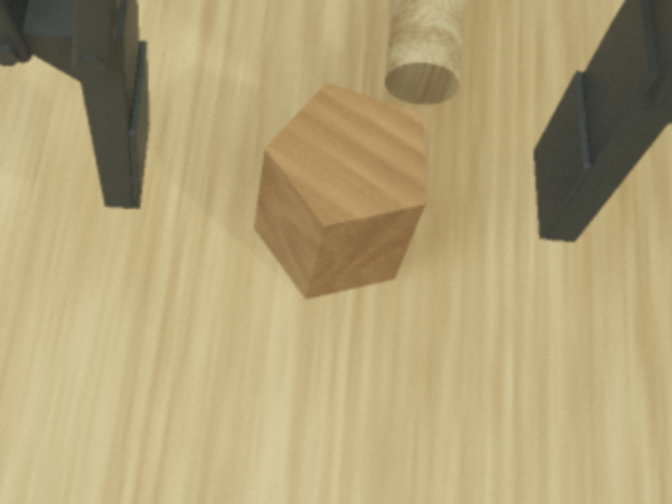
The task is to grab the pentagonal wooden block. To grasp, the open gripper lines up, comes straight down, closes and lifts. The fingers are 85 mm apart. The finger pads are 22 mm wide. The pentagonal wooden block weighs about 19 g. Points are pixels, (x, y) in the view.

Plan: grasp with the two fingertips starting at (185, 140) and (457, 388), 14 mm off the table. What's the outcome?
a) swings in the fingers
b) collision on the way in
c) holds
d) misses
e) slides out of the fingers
c
